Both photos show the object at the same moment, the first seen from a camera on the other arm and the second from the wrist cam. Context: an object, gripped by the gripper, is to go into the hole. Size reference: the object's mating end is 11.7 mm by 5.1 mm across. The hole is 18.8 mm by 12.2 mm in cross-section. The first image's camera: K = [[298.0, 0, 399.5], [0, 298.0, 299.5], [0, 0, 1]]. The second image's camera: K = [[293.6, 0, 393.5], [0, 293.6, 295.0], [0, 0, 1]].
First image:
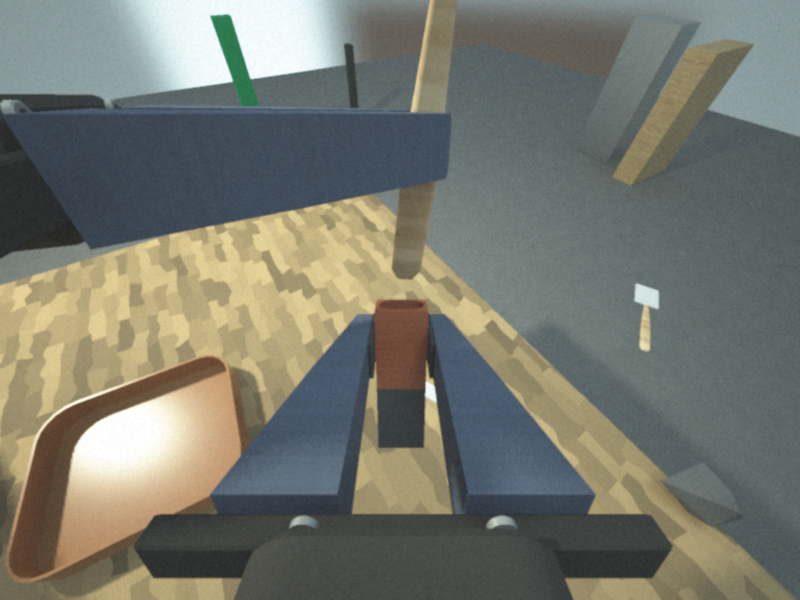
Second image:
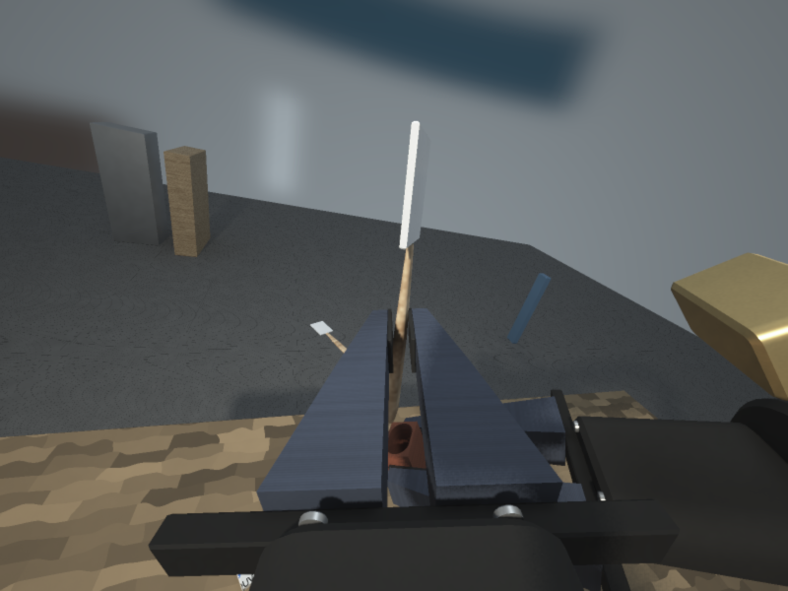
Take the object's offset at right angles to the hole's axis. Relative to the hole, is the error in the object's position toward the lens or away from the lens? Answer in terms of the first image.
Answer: Away from the lens
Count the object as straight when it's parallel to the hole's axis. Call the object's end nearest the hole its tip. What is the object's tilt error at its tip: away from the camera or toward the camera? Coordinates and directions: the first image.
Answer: The tip is off by 23° away from the camera.
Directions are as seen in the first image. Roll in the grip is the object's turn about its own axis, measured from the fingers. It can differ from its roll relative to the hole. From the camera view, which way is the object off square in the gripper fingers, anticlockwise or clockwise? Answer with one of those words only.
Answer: clockwise
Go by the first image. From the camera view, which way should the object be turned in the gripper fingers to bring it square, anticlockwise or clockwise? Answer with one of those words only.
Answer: anticlockwise
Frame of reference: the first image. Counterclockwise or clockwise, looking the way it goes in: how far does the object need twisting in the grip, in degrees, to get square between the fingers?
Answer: counterclockwise, 14 degrees
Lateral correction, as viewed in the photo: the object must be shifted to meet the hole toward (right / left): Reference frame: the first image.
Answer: Left
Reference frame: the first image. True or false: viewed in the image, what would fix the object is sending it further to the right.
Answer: False
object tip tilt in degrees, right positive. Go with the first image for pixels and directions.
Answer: -6
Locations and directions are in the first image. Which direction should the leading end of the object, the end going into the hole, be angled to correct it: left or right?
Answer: right
